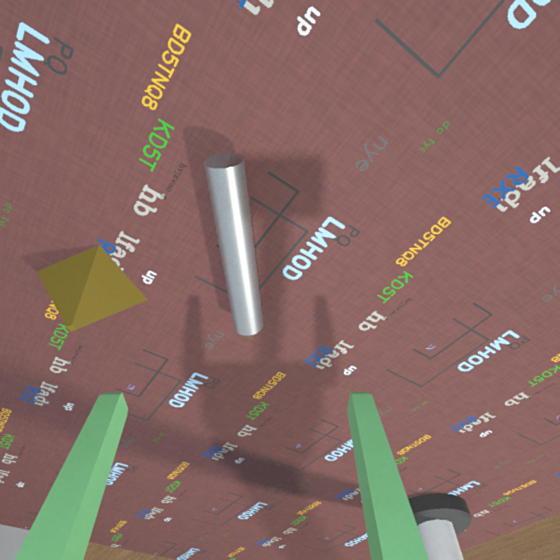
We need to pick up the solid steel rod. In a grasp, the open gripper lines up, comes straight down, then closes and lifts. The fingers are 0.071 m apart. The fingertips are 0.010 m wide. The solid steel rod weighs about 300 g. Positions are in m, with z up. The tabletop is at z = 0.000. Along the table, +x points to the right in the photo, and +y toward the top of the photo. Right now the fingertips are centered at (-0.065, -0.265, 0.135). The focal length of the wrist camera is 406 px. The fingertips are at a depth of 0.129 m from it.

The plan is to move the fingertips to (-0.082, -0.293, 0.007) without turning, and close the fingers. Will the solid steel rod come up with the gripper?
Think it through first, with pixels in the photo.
Open fingertips: (167, 247) and (284, 248)
Their height above the table: 0.007 m
Way in: clear.
The fingers overlap it by 0.014 m from their tips.
Width at the pads: 0.020 m
Once gripped, the pads press on it head-on.
Weight: about 300 g
Center of mass: (238, 255), 0.003 m horizontally from the middle of where it's gripped
The pads can hold that.
Answer: Yes
